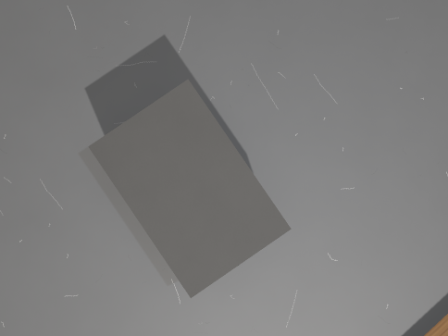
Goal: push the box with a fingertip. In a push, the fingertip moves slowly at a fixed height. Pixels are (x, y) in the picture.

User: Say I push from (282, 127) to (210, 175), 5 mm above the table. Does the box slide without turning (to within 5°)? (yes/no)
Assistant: yes
